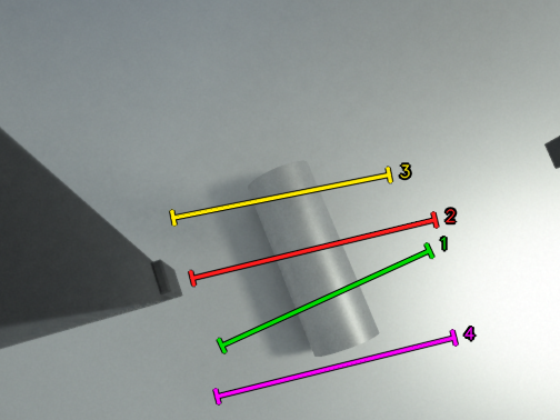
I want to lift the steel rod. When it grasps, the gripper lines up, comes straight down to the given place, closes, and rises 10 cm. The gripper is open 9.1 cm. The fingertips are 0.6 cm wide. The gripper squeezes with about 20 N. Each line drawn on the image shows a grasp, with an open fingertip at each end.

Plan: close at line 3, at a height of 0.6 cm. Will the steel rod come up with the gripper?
Yes
